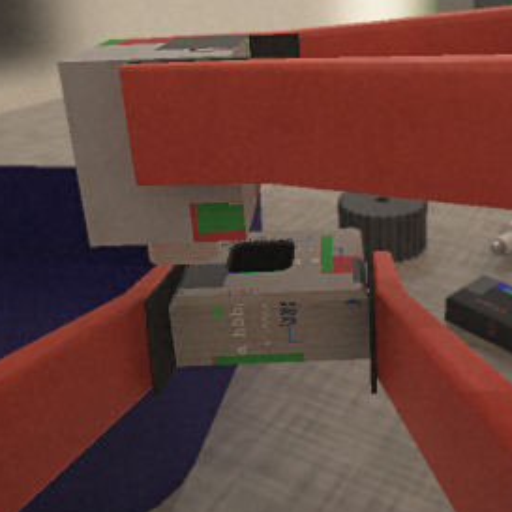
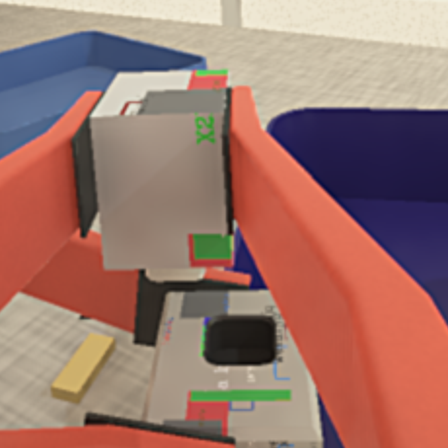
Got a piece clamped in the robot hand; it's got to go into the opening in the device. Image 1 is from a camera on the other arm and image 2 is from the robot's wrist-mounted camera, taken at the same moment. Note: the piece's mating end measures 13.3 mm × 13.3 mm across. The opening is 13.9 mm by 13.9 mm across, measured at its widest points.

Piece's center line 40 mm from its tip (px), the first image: [164, 53]
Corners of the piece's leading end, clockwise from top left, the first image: [165, 237], [224, 235], [214, 263], [149, 265]
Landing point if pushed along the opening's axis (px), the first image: [193, 289]
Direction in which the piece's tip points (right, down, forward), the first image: [0.04, 0.94, 0.33]
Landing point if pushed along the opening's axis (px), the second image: [180, 300]
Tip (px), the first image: [188, 249]
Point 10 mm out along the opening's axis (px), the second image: [238, 295]
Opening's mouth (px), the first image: [261, 255]
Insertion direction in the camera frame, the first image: [0.04, 0.94, 0.33]
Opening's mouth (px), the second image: [240, 338]
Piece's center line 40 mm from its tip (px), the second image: [166, 96]
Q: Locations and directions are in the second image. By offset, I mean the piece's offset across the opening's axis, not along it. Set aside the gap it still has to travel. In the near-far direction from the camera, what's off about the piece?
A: It's too far from the camera.
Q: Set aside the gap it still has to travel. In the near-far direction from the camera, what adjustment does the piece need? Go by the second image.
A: Move it nearer the camera.
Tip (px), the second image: [178, 263]
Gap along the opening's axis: 9.2 mm
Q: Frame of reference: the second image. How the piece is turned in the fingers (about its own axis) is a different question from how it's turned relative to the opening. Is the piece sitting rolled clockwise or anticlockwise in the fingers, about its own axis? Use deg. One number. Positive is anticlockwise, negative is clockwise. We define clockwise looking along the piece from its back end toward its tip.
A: 0
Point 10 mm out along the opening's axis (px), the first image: [257, 215]
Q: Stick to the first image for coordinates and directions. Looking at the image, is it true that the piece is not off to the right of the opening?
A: Yes
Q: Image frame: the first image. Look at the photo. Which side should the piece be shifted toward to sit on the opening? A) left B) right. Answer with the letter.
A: B
